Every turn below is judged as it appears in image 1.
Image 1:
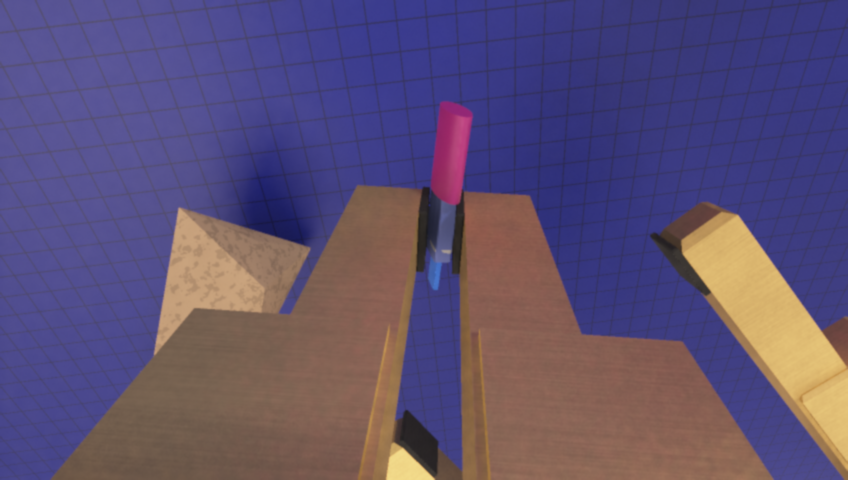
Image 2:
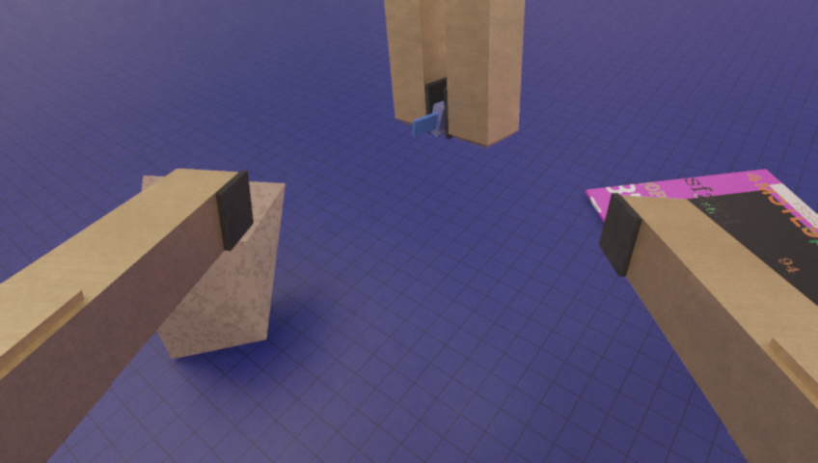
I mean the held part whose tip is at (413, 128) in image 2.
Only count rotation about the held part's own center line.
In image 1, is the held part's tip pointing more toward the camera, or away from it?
away

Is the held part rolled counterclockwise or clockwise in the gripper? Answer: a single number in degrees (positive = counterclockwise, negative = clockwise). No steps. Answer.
+16

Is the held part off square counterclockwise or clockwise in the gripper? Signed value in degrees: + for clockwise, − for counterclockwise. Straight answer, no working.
-16
